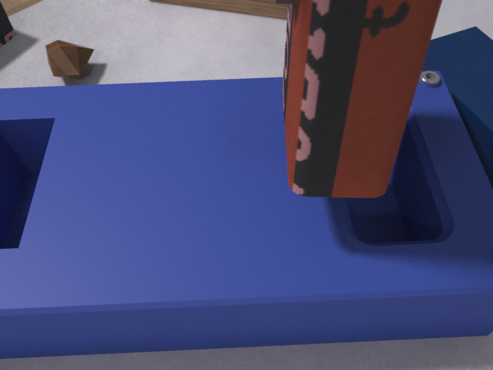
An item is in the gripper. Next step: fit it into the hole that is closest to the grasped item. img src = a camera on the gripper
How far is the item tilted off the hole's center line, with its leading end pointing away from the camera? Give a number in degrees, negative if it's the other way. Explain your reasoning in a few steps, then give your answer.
If it were straight, the item would be seen about 44° from end-on
It's seen about 54° from end-on
Its tail end leans 54 - 44 = 10° farther from the camera, so its leading end points closer to the camera
So: -10
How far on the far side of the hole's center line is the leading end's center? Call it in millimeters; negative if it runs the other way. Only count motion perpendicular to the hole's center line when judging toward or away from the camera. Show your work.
Leading end at (328,131), hole at (382,161)
Gap along the axis ≈ 12.6 mm
Pushed straight in, it lands at (322,164)
Its miss has a component of 17.1 px closer to the camera
Scale that way ≈ 2.88 px/mm
Offset = 17.1 / 2.88 = 5.9 mm
So: -5.9
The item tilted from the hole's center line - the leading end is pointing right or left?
Right
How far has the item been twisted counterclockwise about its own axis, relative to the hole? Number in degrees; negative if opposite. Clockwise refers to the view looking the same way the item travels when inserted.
-4
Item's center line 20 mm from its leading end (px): (340,56)
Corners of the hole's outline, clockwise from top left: (328,102), (403,99), (450,235), (356,239)
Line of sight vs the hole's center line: 42°
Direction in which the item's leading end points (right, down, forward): [-0.01, 0.73, 0.68]
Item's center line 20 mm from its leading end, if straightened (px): (339,65)
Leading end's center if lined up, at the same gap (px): (393,128)
